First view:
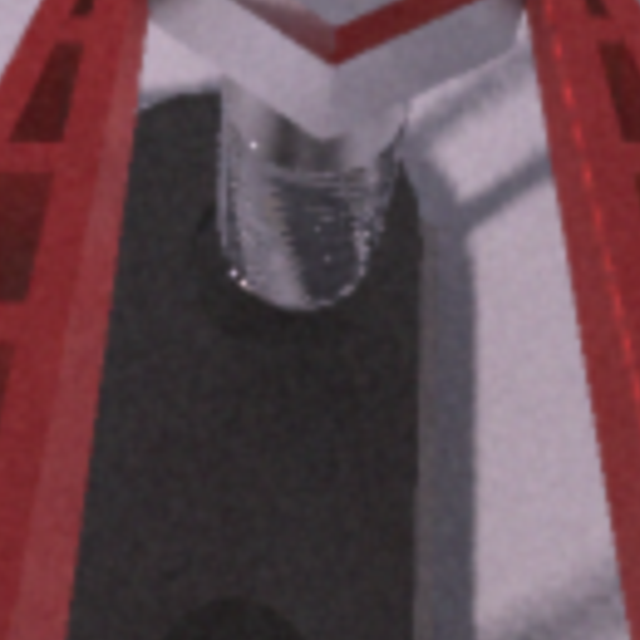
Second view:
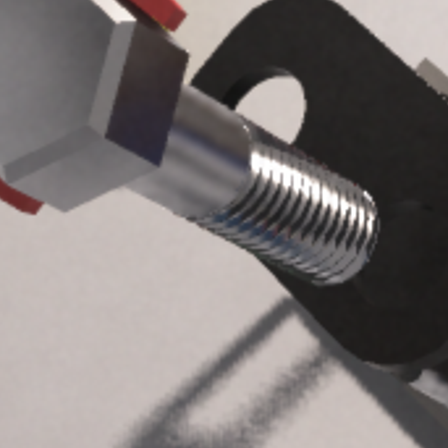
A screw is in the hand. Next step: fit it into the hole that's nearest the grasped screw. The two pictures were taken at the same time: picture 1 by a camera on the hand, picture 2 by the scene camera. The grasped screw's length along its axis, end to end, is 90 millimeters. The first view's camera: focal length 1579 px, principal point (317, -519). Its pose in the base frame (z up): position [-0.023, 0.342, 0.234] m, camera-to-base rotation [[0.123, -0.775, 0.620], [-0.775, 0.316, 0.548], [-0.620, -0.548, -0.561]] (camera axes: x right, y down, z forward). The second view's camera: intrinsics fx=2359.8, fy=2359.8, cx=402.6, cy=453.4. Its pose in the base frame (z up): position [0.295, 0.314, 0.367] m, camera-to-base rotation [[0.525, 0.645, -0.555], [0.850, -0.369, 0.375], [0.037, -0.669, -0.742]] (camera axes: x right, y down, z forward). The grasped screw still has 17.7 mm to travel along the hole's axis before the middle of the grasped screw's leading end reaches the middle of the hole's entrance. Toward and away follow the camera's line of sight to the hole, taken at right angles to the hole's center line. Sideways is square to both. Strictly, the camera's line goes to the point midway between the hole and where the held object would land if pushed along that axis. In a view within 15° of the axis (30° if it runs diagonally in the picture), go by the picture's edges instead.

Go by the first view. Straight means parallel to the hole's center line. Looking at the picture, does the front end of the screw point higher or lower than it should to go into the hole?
lower

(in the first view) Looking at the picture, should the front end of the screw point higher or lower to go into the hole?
higher

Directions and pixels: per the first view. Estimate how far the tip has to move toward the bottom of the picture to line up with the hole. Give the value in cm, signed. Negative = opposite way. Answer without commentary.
-0.12

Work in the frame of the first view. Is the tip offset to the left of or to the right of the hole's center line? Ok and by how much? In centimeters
right, 0.37 cm

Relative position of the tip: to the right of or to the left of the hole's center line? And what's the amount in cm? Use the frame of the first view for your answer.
right, 0.37 cm

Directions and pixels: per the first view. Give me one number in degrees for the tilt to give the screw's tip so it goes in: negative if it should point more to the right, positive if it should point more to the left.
-2.1°

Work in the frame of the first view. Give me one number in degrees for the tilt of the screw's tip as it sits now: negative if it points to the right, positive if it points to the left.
+2.1°
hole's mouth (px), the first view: (270, 257)
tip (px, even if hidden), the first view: (299, 226)
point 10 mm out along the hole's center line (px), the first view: (269, 234)
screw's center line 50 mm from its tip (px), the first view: (320, 52)
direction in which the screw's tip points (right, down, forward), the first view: [-0.05, 0.69, 0.72]
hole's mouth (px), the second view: (399, 254)
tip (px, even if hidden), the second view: (334, 235)
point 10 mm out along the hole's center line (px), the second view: (372, 236)
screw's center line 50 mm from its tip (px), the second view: (180, 149)
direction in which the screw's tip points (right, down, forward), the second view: [0.48, 0.20, 0.85]
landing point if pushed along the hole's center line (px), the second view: (383, 266)
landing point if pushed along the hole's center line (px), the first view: (298, 267)
